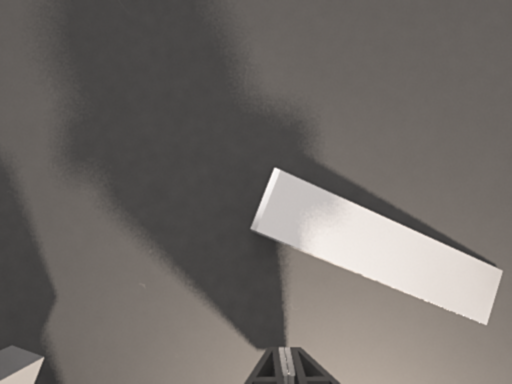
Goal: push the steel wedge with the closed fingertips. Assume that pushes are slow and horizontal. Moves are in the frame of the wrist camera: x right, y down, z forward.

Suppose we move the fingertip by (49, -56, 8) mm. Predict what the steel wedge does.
It slides, and turns counterclockwise by about 40° (seen from above).
